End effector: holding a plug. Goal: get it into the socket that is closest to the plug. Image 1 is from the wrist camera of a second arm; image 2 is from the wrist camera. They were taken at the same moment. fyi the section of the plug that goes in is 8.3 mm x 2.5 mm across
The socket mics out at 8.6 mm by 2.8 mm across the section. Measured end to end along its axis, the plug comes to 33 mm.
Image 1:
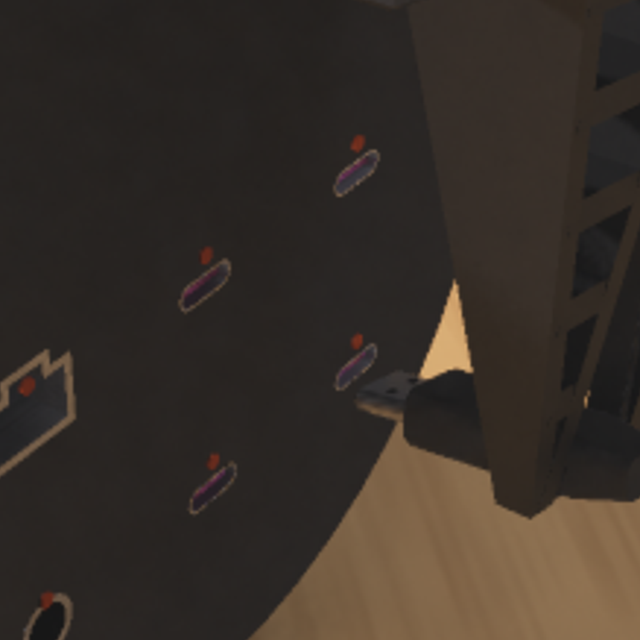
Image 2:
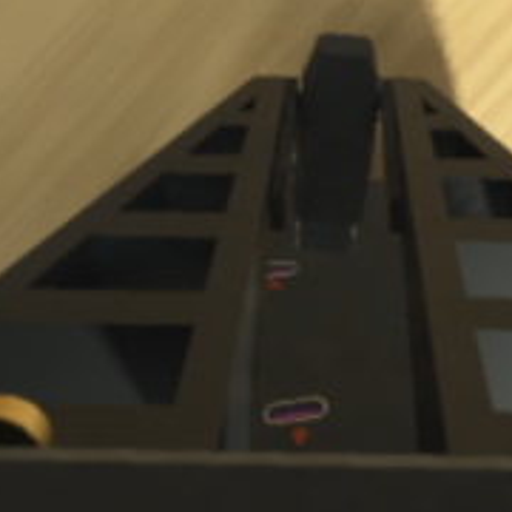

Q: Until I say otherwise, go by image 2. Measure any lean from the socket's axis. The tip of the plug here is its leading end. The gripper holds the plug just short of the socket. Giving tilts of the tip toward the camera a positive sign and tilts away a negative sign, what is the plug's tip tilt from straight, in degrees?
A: -8°

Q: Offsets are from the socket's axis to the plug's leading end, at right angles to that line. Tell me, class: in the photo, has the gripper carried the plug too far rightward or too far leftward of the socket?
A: It has carried it too far rightward.

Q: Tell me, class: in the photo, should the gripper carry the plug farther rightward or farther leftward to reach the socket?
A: It should carry it farther leftward.

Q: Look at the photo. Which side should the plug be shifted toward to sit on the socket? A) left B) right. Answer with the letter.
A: A

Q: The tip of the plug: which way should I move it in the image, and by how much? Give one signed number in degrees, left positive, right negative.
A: -4°

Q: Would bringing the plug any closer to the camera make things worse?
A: No

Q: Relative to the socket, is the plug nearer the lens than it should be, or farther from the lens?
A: Farther

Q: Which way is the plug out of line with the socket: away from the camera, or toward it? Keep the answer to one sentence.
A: It is out of line away from the camera.

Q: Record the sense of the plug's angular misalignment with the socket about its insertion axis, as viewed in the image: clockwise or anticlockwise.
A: clockwise
